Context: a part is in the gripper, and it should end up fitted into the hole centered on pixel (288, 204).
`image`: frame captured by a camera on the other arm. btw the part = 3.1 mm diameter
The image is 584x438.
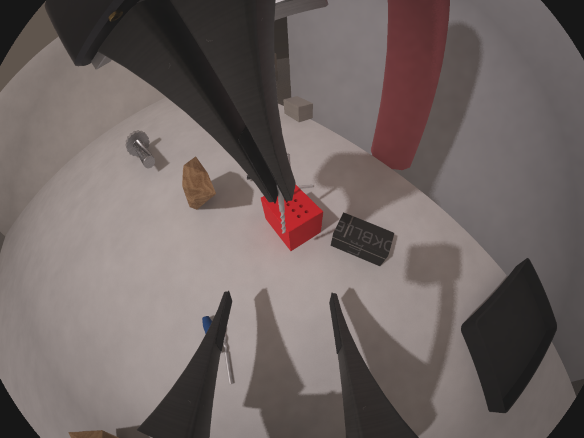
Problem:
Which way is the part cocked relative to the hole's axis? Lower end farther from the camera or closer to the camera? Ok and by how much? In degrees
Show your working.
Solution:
If it were straight, the part would be seen about 33° from end-on
It's seen about 25° from end-on
Its rear end leans 33 - 25 = 8° closer to the camera, so its lower end points farther from the camera
Answer: Farther, 8 deg
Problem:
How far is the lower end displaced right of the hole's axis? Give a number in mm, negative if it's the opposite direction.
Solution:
-5.9
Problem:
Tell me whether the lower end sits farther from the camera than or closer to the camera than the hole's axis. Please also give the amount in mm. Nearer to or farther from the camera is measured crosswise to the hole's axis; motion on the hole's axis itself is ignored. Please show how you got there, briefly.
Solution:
Lower end at (283, 232), hole at (288, 204)
Gap along the axis ≈ 8.9 mm
Pushed straight in, it lands at (284, 238)
Its miss has a component of 33.6 px closer to the camera
Scale that way ≈ 1.04 px/mm
Offset = 33.6 / 1.04 = 32.3 mm
Answer: Closer, 32.3 mm
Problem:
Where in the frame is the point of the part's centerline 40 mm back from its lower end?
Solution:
(281, 200)
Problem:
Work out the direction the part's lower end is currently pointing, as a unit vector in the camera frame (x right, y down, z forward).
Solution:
[-0.01, 0.47, 0.88]
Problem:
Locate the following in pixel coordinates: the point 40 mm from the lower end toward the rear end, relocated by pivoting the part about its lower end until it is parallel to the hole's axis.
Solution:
(278, 192)
